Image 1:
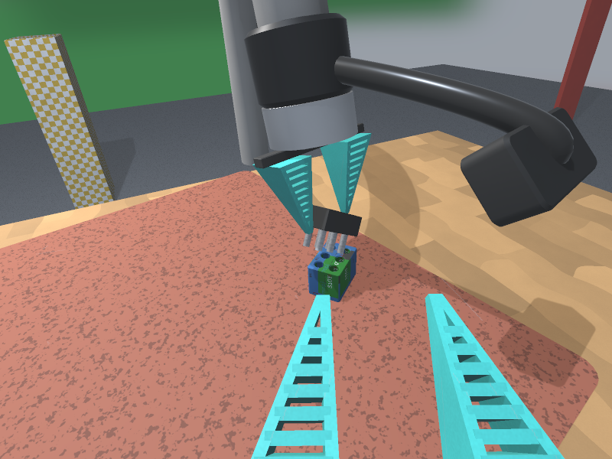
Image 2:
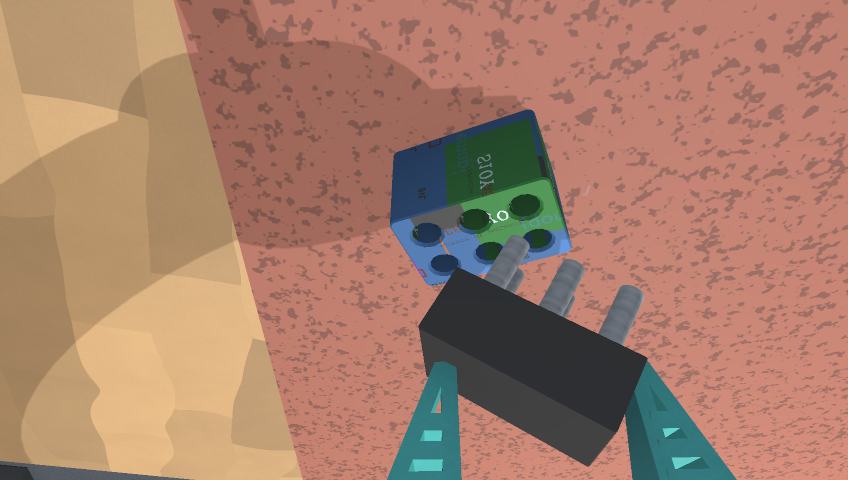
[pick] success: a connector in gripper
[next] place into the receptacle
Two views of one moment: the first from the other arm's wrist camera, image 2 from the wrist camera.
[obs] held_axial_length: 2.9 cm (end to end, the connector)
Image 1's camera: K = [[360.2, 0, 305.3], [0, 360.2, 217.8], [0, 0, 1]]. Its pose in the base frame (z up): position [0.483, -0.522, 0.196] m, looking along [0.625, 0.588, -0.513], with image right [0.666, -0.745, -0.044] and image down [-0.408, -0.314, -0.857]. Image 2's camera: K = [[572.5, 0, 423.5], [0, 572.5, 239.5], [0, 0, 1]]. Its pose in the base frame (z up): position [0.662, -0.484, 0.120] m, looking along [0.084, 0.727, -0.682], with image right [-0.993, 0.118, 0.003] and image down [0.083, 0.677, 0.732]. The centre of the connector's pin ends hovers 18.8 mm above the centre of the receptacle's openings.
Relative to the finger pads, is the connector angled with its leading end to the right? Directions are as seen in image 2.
Yes
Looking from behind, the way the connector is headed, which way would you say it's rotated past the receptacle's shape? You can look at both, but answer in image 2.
Clockwise.
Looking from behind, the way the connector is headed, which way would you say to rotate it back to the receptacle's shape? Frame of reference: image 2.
Counterclockwise.
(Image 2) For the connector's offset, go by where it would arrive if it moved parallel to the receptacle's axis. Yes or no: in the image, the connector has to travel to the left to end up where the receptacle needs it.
Yes
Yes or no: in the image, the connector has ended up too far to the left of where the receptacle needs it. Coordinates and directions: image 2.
No
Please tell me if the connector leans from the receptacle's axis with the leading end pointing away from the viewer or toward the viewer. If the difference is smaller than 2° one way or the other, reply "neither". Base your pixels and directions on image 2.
Toward
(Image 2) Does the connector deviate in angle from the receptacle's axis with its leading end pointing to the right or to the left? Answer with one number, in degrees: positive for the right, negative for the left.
32.9
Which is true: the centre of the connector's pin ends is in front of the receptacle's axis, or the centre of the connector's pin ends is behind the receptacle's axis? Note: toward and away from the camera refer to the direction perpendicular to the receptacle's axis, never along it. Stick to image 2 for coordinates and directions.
In front
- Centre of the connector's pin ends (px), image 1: [323, 249]
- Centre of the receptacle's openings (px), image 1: [332, 257]
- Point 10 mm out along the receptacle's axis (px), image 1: [332, 246]
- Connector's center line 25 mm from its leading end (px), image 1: [331, 215]
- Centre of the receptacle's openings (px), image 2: [482, 238]
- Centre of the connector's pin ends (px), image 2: [569, 281]
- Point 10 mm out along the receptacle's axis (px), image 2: [485, 270]
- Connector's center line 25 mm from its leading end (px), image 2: [516, 382]
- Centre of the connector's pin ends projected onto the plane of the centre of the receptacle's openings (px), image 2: [554, 218]
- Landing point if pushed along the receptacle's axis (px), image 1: [323, 270]
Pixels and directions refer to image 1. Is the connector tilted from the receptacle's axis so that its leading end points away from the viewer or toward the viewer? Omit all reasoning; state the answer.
Toward
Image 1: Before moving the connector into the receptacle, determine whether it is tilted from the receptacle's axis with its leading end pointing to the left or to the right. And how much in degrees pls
Left, 14.7°
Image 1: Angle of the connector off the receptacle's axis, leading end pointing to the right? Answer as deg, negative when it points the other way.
-14.7
